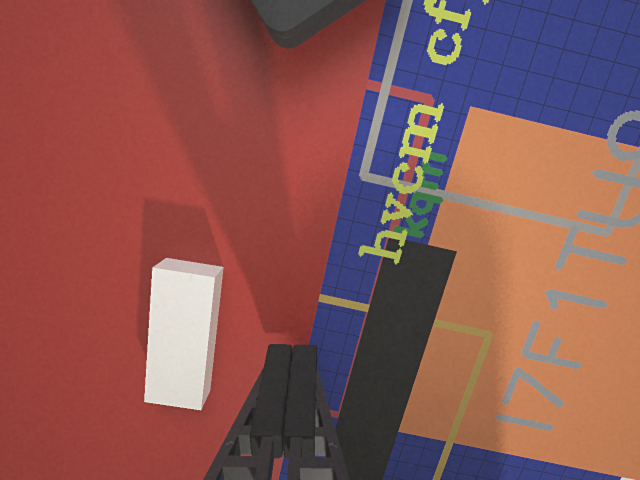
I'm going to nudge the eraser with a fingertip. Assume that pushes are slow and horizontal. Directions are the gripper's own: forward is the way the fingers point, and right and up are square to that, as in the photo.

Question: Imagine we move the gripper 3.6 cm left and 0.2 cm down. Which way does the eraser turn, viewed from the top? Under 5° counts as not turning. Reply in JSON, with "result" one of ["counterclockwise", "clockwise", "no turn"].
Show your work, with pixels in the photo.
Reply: The push goes from (292, 354) to (191, 357).
In the photo, it goes mostly left.
The center of mass is at (183, 334).
The push's line passes below the center of mass.
Pushing left, below the center of mass, turns it clockwise.
Answer: {"result": "clockwise"}

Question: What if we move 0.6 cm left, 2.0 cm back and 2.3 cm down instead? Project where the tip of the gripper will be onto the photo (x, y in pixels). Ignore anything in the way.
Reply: (271, 452)
